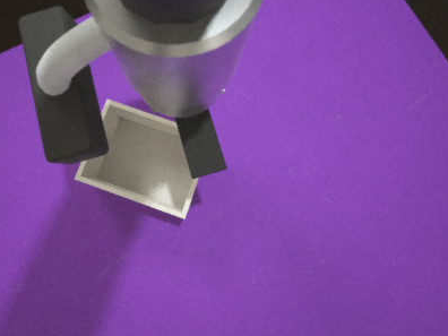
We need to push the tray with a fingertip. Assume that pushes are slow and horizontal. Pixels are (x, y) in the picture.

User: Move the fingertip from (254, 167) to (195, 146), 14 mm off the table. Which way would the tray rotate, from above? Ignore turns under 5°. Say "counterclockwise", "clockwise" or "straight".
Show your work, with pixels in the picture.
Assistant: In the picture, it goes mostly left.
The center of mass is at (148, 160).
The push's line passes above the center of mass.
Pushing left, above the center of mass, turns it counterclockwise.
Answer: counterclockwise
